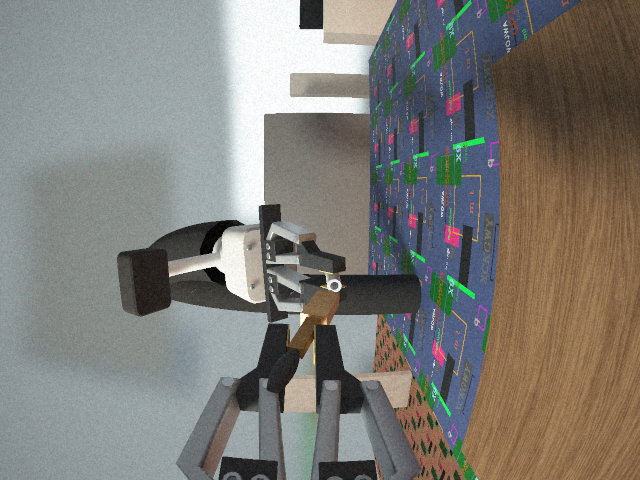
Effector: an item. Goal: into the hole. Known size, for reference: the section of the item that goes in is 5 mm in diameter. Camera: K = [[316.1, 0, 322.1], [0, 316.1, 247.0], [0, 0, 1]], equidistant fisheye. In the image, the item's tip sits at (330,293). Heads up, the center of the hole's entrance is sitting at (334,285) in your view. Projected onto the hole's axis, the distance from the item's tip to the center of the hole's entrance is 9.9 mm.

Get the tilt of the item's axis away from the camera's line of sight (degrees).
24 degrees
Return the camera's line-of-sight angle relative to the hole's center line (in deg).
22 degrees
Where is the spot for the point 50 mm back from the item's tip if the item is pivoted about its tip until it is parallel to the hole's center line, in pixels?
(337,334)
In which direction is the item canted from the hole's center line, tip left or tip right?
Right
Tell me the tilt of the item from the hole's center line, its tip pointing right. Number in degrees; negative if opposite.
15
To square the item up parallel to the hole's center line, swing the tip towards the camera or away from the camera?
Towards
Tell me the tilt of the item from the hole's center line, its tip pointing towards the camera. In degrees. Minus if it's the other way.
-4
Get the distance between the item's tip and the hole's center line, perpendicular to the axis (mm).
3 mm
